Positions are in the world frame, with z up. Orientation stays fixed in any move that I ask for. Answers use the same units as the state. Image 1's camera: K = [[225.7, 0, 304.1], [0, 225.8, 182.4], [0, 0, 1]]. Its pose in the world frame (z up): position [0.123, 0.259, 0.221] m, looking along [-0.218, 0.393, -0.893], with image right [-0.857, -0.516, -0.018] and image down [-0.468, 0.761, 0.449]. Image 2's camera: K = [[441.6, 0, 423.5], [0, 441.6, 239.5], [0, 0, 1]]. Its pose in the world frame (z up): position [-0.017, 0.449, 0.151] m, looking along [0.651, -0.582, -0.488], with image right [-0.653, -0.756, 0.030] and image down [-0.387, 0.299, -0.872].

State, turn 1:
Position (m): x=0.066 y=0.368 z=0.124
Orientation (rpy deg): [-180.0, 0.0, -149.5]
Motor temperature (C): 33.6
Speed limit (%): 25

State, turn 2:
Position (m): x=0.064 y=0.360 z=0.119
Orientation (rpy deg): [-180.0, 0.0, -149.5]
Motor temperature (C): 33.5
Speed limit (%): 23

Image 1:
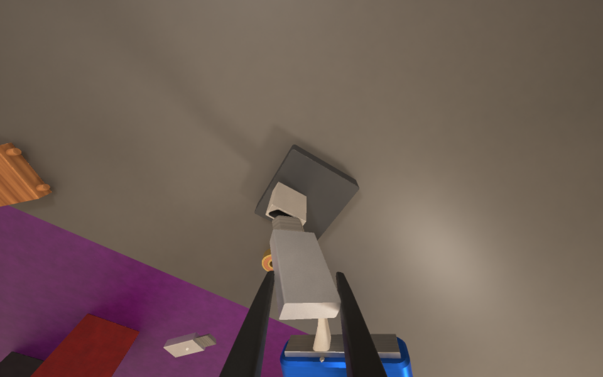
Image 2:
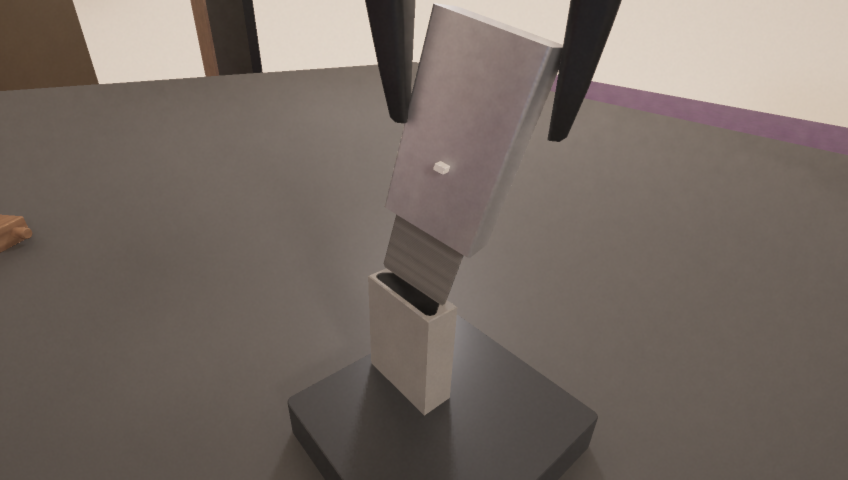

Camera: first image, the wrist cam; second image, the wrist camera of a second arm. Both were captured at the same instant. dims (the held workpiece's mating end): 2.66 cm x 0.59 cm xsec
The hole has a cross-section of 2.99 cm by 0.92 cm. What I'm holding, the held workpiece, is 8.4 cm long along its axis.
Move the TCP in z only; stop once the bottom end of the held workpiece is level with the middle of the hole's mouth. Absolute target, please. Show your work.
Now at x=0.064 y=0.360 z=0.119
Move by x=0.000 y=0.000 z=-0.003
x: 0.064 + 0.000 = 0.064
y: 0.360 + 0.000 = 0.360
z: 0.119 - 0.003 = 0.116
=> x=0.064 y=0.360 z=0.116
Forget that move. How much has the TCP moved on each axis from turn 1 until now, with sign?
x=-0.002 y=-0.008 z=-0.005
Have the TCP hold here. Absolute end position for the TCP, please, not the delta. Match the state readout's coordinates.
x=0.064 y=0.360 z=0.119
